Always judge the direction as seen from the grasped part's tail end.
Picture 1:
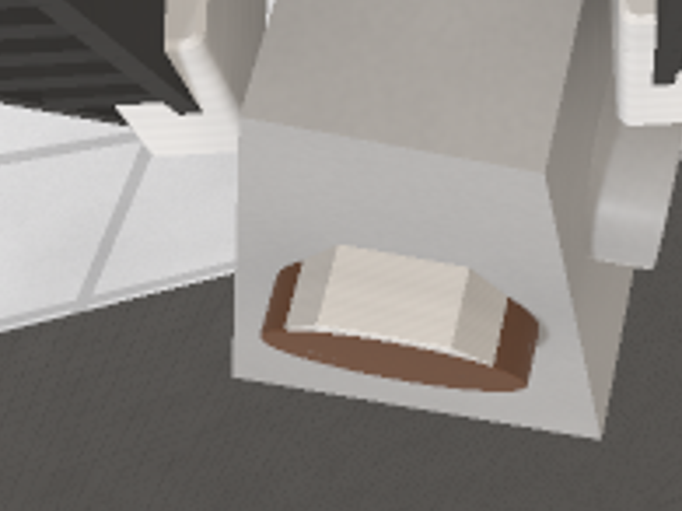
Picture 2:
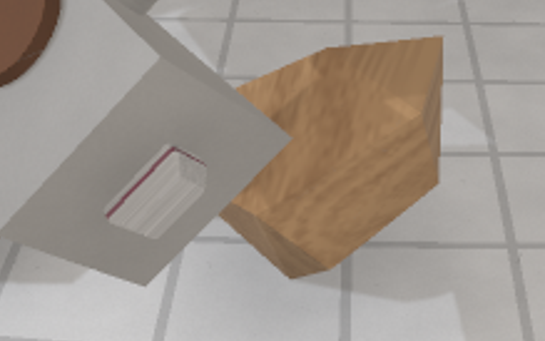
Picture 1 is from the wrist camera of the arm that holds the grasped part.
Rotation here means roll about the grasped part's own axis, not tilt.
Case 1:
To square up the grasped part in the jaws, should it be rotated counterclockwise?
yes
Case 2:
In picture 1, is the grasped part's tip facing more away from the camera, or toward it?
away
